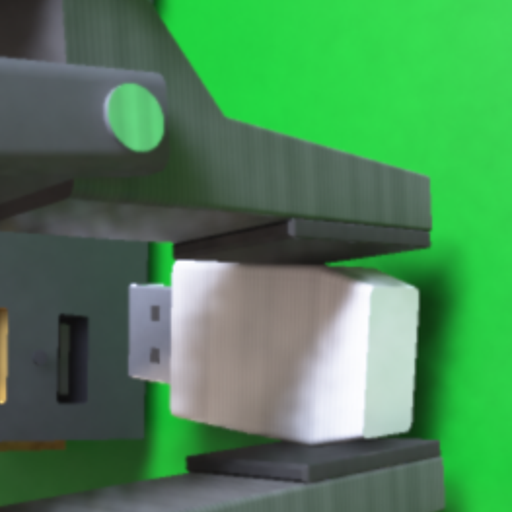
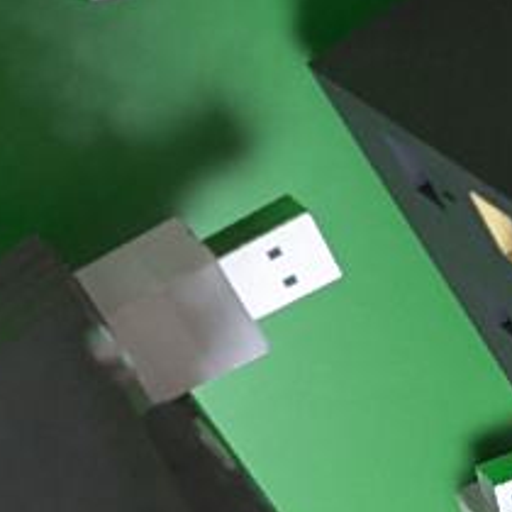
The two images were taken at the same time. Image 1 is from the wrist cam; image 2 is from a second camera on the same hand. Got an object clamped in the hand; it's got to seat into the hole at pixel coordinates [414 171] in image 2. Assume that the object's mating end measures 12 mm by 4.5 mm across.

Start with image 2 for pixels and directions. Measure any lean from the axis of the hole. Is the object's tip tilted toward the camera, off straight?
No.
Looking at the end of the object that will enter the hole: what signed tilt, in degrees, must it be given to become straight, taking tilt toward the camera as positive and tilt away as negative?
5°
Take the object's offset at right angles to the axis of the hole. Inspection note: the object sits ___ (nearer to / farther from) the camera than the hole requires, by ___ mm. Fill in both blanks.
Farther from, 4.6 mm
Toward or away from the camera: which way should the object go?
Toward the camera
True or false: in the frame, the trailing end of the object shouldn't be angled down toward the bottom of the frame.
False
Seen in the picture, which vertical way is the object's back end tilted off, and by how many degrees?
Up, 4°
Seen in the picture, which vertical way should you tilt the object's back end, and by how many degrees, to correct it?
Down, 4°
